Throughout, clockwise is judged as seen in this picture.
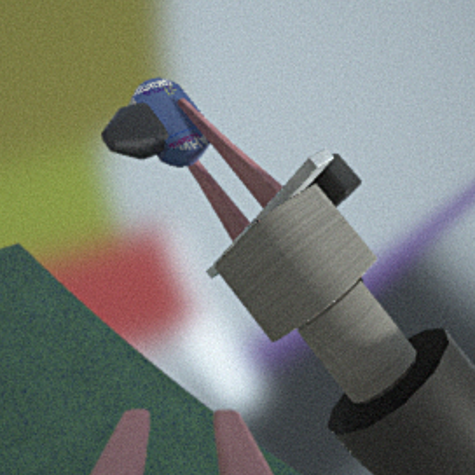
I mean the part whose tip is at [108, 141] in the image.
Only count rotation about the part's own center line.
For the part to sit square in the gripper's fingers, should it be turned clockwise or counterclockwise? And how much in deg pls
3.2° counterclockwise
